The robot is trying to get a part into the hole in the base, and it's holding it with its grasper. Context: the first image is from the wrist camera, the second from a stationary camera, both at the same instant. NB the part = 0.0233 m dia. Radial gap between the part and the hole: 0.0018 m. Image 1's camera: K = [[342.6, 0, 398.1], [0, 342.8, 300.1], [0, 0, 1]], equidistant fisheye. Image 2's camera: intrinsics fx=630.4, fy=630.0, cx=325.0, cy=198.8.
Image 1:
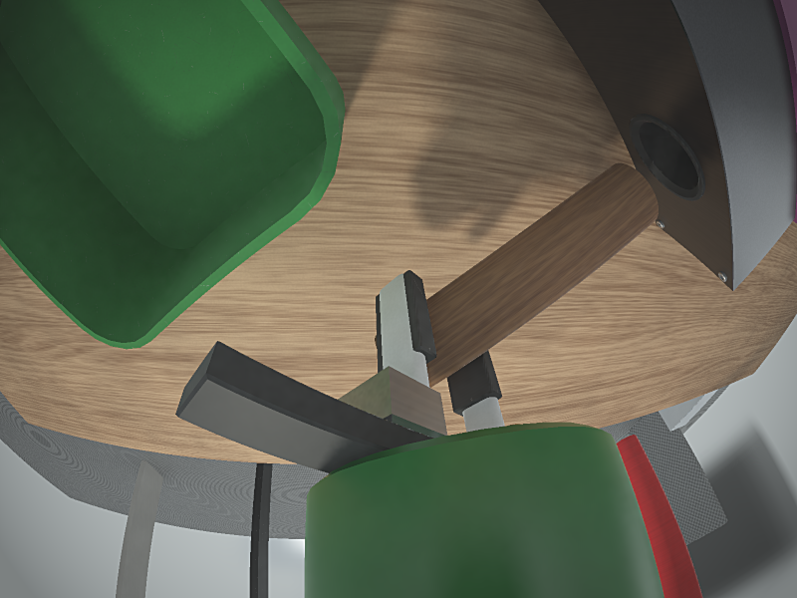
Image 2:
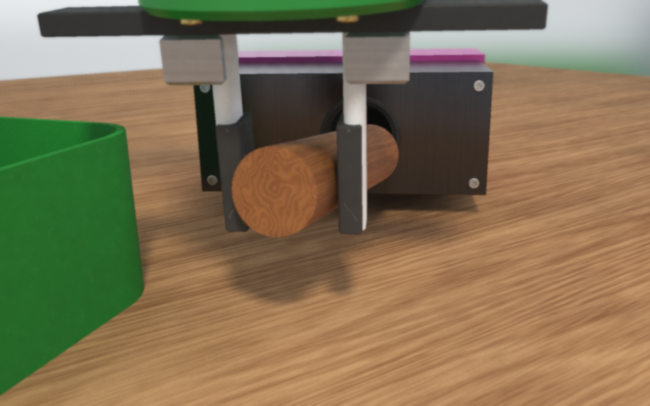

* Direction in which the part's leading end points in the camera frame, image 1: [0.80, -0.57, -0.16]
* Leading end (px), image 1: (633, 193)
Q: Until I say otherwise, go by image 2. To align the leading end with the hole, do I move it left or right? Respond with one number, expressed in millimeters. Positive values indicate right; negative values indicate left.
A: -5.0
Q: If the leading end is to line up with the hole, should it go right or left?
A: Left
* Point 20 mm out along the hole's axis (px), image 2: (356, 148)
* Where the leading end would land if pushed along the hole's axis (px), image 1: (661, 167)
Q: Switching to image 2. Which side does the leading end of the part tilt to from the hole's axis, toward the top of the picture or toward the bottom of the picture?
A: Down
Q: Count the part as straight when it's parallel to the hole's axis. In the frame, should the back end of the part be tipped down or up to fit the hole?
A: down
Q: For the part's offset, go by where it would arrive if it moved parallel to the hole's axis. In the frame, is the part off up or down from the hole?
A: down
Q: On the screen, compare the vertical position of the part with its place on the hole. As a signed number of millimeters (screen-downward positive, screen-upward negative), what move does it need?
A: -3.3 mm
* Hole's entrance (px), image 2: (359, 137)
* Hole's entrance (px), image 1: (664, 159)
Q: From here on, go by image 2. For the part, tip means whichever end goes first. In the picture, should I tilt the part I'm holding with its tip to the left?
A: Yes
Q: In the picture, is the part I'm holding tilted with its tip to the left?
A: No
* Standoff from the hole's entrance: 15.8 mm
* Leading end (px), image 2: (369, 154)
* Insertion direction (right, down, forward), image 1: [0.70, -0.61, -0.37]
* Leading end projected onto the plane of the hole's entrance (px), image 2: (371, 145)
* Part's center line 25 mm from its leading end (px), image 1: (582, 233)
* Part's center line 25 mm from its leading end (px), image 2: (352, 161)
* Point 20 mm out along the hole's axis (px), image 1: (626, 195)
